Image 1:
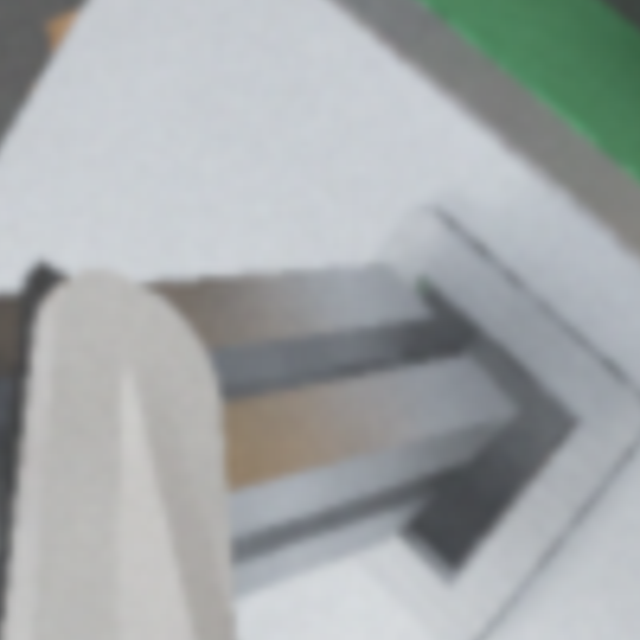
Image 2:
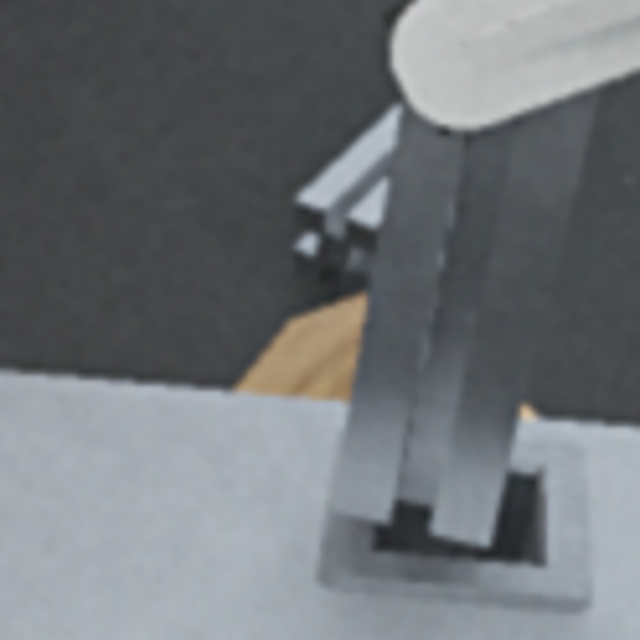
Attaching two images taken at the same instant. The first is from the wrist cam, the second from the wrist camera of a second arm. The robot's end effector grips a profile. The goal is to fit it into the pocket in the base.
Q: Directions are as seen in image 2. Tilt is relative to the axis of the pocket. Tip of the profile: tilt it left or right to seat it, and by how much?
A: Right by 5°

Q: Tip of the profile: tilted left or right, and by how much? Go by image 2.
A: Left by 5°

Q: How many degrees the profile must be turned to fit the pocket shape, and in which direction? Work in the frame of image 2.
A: 7° counterclockwise

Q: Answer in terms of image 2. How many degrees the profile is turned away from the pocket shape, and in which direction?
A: 7° clockwise

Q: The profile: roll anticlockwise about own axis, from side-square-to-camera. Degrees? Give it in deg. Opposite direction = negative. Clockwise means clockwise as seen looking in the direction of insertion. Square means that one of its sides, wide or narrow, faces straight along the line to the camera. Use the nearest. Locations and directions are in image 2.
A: -3

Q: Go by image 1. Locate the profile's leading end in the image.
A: (388, 403)

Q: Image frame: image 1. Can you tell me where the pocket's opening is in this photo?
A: (436, 430)

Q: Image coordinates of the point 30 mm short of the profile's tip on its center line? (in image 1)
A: (232, 439)

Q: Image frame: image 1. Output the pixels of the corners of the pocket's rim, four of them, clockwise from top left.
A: (424, 286), (568, 420), (448, 574), (315, 439)

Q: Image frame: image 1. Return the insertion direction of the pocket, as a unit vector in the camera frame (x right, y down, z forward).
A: [0.56, 0.02, 0.83]

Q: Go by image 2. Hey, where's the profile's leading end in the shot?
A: (422, 484)

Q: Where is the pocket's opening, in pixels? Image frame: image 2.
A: (457, 505)

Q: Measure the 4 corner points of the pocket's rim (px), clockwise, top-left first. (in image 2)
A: (382, 452), (537, 466), (538, 561), (372, 545)

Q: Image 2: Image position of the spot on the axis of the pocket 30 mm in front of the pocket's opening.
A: (483, 297)

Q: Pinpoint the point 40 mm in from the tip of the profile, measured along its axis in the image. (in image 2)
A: (482, 196)

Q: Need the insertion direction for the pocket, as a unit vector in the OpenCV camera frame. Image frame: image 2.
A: [-0.03, 0.78, 0.63]

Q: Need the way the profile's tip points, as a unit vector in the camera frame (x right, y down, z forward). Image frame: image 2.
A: [-0.11, 0.77, 0.63]

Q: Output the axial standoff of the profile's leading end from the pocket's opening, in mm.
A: 3 mm

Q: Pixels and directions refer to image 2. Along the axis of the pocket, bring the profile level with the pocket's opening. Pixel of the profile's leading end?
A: (420, 503)

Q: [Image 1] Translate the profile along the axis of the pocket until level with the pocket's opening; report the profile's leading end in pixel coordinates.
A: (402, 401)
